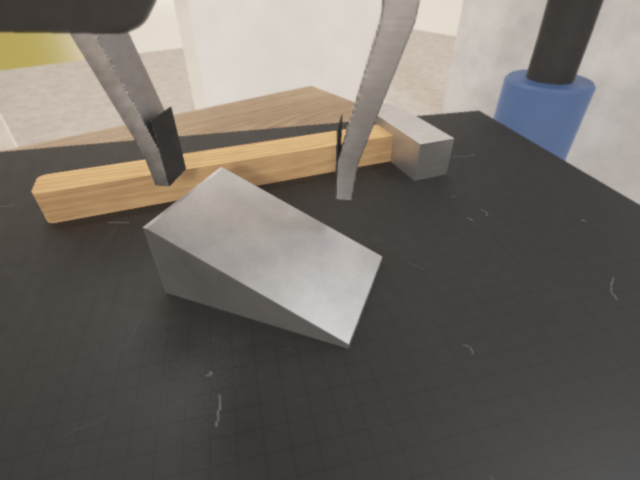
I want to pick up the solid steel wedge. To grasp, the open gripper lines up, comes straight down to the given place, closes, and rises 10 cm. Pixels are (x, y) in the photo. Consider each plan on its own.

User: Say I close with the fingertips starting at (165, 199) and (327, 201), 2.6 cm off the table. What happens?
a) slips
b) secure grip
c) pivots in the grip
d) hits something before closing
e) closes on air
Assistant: a

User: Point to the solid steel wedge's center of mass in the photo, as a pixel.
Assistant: (252, 250)

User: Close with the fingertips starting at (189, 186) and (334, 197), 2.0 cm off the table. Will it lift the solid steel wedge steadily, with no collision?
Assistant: No
